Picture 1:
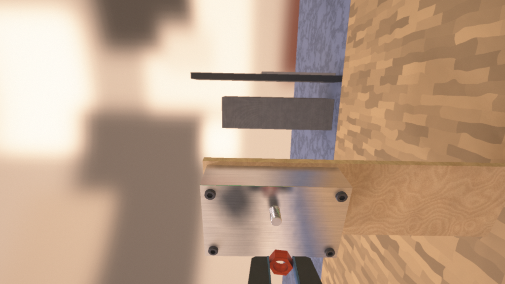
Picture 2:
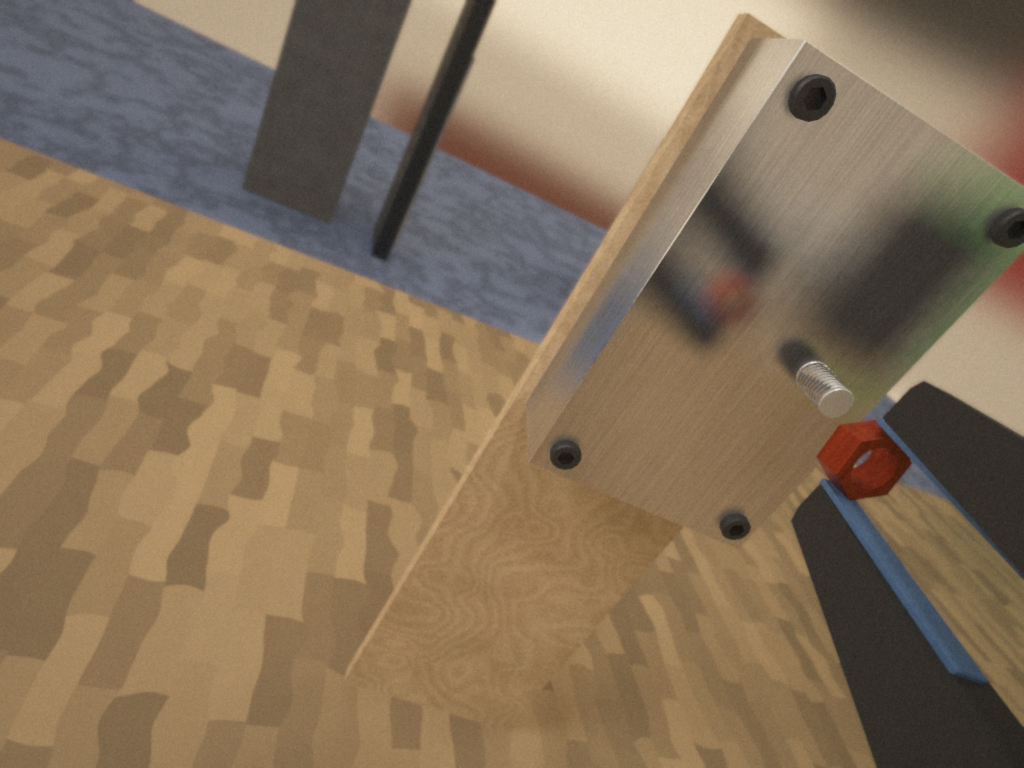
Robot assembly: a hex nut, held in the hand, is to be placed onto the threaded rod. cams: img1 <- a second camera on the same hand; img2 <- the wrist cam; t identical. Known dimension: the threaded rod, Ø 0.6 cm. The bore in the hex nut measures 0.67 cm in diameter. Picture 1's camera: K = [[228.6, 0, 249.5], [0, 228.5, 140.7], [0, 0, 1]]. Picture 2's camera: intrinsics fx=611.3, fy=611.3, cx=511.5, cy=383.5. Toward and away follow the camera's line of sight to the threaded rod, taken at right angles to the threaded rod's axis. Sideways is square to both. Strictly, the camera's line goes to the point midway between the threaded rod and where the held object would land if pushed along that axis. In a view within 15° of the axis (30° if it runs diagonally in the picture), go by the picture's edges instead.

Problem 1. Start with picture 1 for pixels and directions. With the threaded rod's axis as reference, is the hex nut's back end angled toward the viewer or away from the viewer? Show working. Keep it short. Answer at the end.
Leading end at (280, 257)
10 mm back along its center line: (280, 276)
If it were straight, that would be at (283, 277)
The difference has a component of 1.7 px toward the viewer
At about 1.61 px/mm, that's 1.7 / 1.61 = 1.1 mm
Its back end leans asin(1.1 / 10) = 6° that way, so its leading end points away from the viewer
=> Toward

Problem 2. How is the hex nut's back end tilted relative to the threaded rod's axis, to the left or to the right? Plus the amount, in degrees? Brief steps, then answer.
Leading end at (280, 257)
10 mm back along its center line: (280, 276)
If it were straight, that would be at (283, 277)
The difference has a component of 2.9 px to the left
At about 2.33 px/mm, that's 2.9 / 2.33 = 1.2 mm
Its back end leans asin(1.2 / 10) = 7° that way, so its leading end points to the right
=> 7 degrees left

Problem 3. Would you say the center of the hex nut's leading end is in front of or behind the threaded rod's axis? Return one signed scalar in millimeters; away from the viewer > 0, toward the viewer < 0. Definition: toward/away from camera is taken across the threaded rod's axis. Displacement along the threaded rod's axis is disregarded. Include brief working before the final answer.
Picture 1: leading end at (280, 257), threaded rod at (276, 222)
Picture 2: leading end at (851, 450), threaded rod at (836, 403)
Let g be the gap along the axis, d the offset away from picture 1's camera, and s the offset to the right in picture 1
s ≈ -0.5 mm
In picture 1 it looks 15.9 mm out along the axis: 0.67 g + 0.74 d = 15.9
In picture 2 it looks 6.4 mm out along the axis: 0.66 g - 0.66 d + 0.35 s = 6.4
Solving: g = 16.5 mm, d = 6.5 mm
=> 6.5
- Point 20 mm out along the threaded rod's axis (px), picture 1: (281, 253)
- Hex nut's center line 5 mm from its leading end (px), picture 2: (874, 468)
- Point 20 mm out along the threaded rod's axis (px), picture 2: (901, 478)
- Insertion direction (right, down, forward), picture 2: [0.00, -0.50, 0.87]
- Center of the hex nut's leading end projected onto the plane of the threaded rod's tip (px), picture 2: (803, 391)
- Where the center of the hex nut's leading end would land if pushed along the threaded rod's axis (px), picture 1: (276, 231)
